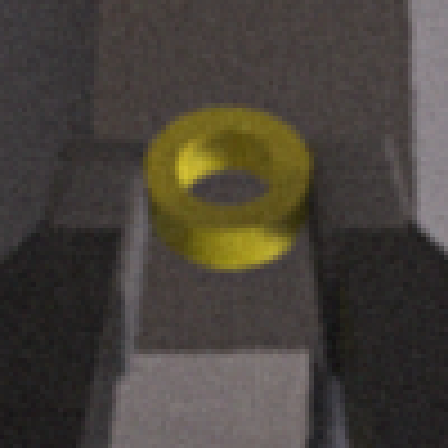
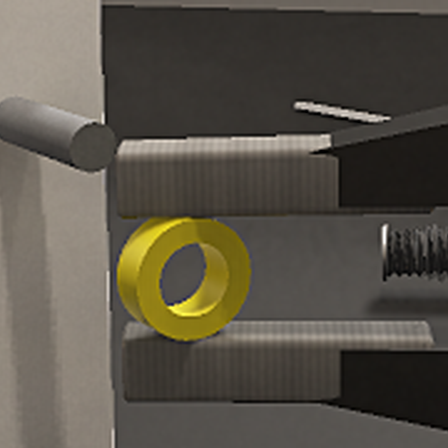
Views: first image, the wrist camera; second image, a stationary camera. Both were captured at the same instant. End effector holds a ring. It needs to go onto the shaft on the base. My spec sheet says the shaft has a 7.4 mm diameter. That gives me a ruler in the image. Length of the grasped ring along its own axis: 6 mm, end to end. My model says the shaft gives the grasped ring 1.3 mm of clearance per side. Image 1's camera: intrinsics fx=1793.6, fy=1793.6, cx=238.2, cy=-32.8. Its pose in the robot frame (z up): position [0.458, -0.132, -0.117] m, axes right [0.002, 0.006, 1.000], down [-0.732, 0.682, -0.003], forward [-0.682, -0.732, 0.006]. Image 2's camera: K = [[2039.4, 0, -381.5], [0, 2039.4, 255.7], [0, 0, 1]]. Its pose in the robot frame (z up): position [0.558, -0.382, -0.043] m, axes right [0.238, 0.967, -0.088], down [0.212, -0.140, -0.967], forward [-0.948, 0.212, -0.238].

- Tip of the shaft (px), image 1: x=343, y=349
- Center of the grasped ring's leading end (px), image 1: x=227, y=205
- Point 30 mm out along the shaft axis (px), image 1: x=355, y=174
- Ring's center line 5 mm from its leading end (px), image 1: x=227, y=173
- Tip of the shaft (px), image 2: x=93, y=147
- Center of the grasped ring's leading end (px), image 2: x=172, y=269
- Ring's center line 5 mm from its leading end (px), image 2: x=190, y=278
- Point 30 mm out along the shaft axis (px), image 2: x=197, y=184
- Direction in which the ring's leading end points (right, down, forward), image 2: [-0.23, -0.21, 0.95]
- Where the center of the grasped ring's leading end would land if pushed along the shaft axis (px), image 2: x=90, y=234
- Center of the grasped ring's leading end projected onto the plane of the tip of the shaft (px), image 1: x=228, y=343
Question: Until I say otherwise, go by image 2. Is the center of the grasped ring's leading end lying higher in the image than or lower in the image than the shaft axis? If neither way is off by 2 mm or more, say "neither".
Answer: Lower
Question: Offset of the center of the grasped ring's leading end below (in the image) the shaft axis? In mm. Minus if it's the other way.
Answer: +11.8
